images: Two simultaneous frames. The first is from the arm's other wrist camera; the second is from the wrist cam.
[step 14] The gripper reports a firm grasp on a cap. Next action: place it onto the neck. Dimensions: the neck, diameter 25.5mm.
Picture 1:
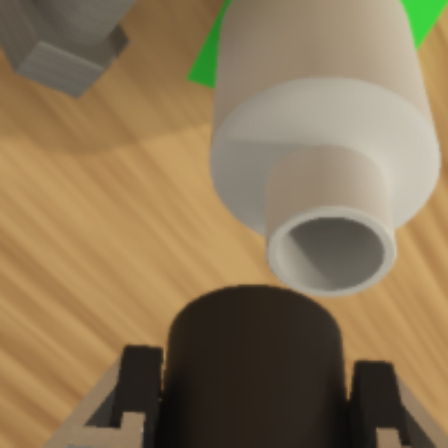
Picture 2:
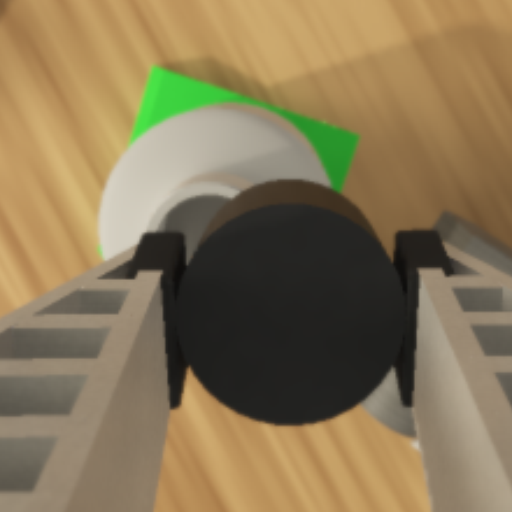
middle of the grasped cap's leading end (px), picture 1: [255, 341]
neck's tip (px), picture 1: [330, 254]
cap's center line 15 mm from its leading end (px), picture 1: [253, 428]
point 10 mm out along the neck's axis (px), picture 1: [334, 300]
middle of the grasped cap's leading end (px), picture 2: [289, 272]
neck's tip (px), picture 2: [210, 250]
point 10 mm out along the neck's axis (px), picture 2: [205, 262]
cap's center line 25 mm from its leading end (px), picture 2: [290, 313]
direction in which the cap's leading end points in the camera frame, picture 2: [0.01, -0.18, 0.98]
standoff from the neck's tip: 19.3 mm
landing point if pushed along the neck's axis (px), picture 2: [288, 249]
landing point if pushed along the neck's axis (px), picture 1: [256, 250]
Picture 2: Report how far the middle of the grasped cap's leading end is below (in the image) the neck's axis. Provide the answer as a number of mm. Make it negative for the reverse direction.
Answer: -0.3
